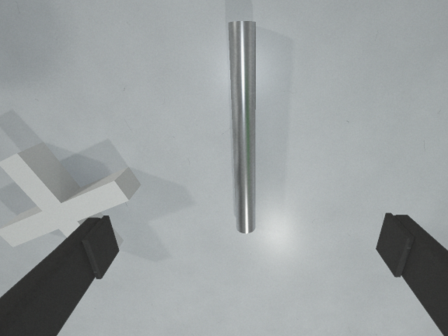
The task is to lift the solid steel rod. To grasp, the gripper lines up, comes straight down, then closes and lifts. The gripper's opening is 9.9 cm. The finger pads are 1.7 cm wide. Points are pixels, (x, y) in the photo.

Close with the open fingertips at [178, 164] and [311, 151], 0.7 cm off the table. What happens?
It's held firmly, and lifts cleanly.
